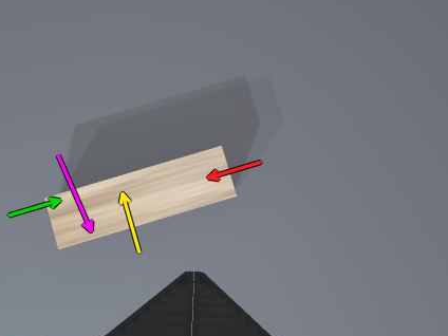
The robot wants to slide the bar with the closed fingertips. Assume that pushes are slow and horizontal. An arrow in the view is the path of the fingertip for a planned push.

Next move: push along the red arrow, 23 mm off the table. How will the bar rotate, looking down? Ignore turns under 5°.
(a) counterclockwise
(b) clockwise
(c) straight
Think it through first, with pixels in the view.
The push goes from [260, 162] to [208, 177].
In the view, it goes mostly left.
The center of mass is at [143, 196].
The push's line passes through the center of mass.
Pushing left, through the center of mass, slides it with almost no turn.
Answer: c
